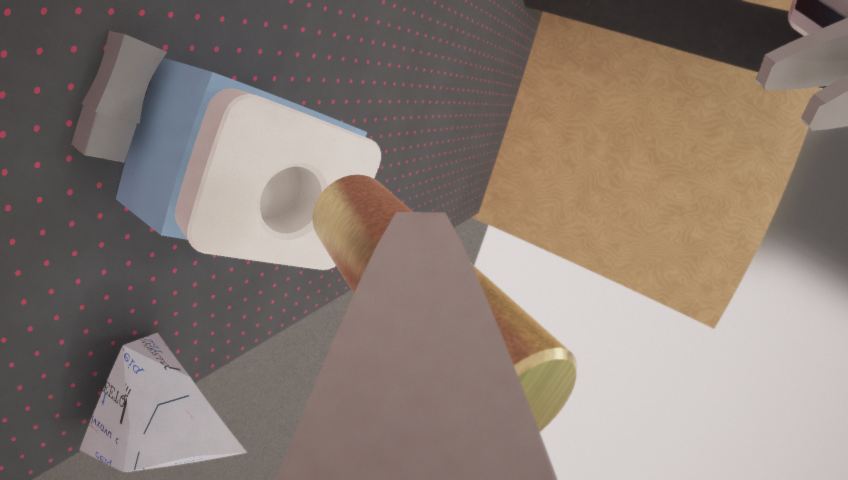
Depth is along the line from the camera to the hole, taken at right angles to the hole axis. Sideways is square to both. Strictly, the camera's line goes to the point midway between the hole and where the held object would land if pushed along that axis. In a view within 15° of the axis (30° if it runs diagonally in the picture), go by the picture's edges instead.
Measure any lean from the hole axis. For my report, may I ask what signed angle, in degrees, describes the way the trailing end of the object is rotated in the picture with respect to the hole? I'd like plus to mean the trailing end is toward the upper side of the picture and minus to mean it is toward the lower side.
-10°
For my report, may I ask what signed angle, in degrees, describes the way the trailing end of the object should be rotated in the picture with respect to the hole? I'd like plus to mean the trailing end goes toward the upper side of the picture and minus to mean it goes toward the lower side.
+10°
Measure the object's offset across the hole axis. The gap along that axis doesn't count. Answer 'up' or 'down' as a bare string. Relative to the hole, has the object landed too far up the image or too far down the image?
up
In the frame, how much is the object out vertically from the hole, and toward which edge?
7.9 mm, toward the top edge
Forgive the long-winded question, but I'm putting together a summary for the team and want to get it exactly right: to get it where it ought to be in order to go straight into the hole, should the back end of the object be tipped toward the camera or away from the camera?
Away
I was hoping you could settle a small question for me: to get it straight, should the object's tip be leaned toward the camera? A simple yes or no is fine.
Yes
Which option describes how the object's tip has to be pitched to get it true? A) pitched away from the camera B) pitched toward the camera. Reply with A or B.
B
